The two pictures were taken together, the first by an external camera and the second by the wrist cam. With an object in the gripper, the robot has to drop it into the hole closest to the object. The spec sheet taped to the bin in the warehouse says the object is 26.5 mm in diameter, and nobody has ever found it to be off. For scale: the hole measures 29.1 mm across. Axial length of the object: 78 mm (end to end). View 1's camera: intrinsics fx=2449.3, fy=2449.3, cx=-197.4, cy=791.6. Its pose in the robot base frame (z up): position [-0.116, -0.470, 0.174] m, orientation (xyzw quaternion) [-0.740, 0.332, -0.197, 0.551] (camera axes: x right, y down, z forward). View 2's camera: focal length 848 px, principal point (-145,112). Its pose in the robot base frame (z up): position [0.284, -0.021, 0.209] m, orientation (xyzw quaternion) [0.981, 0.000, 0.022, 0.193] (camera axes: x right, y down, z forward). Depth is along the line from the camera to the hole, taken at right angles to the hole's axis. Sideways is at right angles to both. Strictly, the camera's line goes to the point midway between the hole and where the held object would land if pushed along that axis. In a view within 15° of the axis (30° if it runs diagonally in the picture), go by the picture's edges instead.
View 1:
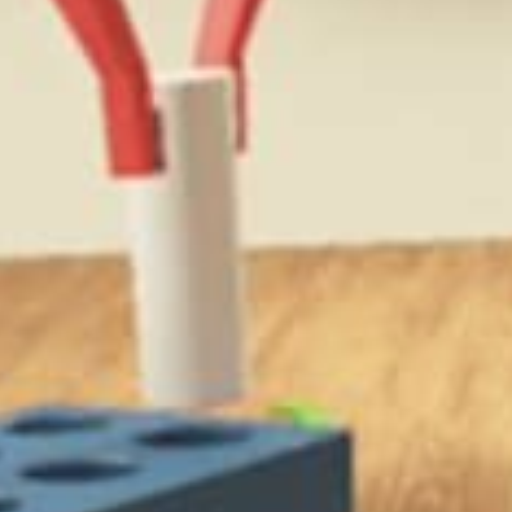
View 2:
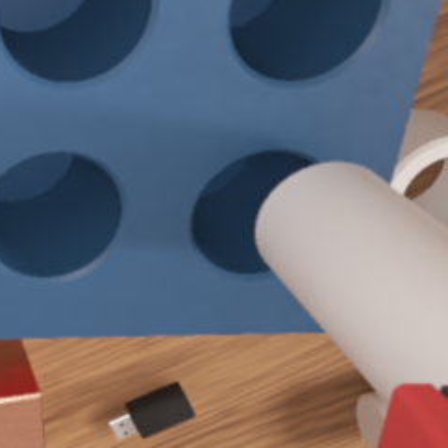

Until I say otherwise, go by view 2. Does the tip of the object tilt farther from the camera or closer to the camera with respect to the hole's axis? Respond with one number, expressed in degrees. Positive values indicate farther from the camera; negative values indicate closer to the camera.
2.5
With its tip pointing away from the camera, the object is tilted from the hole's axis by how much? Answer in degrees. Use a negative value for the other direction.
2.5
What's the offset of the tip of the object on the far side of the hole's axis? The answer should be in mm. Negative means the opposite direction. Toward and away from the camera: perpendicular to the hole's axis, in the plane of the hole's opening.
3.0
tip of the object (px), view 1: (197,399)
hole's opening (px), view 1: (192,436)
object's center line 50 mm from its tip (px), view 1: (184,196)
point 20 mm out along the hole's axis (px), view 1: (190,355)
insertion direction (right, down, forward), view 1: [0.07, 0.95, 0.32]
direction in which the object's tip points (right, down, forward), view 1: [0.12, 0.94, 0.33]
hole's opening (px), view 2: (263,217)
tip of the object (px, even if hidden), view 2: (321,220)
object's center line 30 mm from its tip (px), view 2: (414,308)
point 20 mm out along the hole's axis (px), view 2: (316,270)
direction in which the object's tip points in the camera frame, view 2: [0.00, -0.36, 0.93]
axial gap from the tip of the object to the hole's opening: 7.8 mm
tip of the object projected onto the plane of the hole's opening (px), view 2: (300,202)
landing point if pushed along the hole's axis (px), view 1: (198,430)
